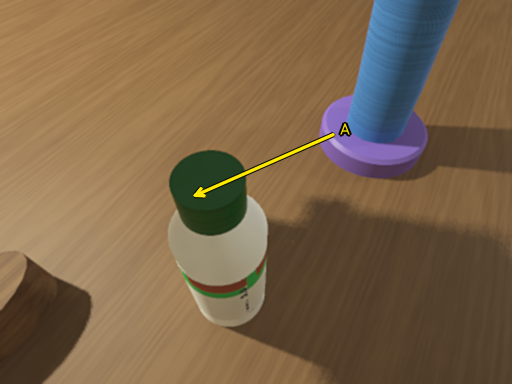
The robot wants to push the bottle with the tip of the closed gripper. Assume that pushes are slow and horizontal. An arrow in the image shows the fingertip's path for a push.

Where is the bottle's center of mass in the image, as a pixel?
(223, 257)

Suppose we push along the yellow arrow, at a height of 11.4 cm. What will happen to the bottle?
It starts to tip over.
